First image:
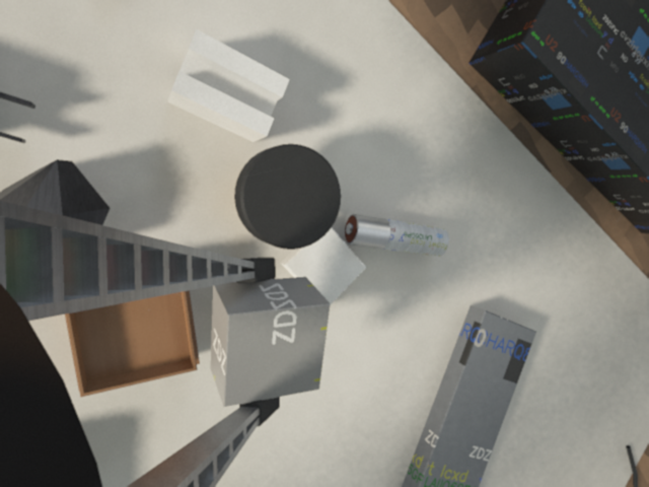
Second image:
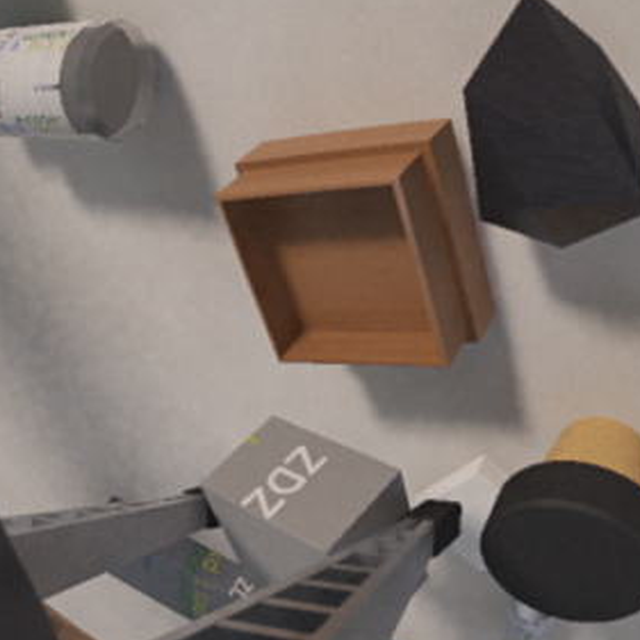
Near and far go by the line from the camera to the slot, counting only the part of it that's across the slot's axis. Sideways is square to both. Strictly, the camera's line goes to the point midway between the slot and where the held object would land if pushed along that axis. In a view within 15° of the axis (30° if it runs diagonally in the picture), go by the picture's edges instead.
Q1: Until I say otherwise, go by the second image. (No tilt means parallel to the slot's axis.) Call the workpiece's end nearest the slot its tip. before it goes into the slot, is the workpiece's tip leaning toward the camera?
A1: yes

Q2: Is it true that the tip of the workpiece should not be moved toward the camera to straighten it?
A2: Yes

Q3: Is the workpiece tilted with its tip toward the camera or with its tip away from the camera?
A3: It's tilted 11.4° with its tip toward the camera.

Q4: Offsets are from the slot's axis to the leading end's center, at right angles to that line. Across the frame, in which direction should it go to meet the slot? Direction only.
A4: left

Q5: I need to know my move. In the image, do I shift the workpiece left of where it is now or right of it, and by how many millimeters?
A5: Left of it, 28.7 mm

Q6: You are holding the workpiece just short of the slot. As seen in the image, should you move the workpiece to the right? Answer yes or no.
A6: No

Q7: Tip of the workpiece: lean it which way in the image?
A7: Left

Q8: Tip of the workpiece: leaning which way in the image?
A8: Right

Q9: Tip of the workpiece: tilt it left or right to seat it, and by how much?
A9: Left by 9.7°

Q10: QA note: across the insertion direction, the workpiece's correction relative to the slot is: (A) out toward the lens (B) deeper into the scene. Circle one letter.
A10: A

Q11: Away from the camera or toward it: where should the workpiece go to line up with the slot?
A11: Toward it

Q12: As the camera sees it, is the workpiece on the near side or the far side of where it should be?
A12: the far side

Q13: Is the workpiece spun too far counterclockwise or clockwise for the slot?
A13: Clockwise

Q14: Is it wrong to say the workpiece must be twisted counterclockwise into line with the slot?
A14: No

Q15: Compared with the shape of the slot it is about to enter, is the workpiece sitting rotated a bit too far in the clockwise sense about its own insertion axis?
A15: Yes
